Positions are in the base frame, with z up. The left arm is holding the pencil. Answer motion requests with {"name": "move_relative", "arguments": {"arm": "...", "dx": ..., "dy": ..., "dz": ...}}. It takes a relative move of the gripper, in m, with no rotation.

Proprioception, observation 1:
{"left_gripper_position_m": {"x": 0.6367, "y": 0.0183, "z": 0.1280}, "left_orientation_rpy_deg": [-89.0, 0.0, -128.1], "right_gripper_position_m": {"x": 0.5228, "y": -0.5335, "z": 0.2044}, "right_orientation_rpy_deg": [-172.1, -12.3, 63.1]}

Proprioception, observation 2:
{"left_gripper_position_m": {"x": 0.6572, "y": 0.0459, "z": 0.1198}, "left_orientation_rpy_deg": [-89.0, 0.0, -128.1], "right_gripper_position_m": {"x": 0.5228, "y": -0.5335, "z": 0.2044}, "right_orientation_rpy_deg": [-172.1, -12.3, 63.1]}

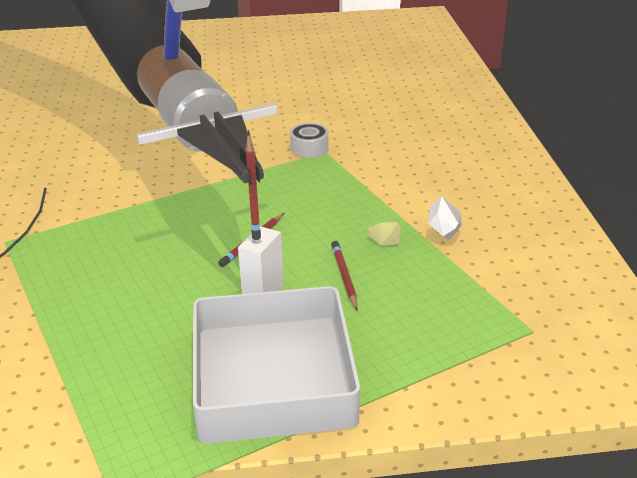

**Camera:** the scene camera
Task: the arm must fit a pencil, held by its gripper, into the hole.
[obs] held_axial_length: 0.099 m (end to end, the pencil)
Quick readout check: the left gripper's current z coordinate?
0.1198 m

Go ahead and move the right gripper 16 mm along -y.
{"name": "move_relative", "arguments": {"arm": "right", "dx": 0.0000, "dy": -0.0160, "dz": 0.0000}}
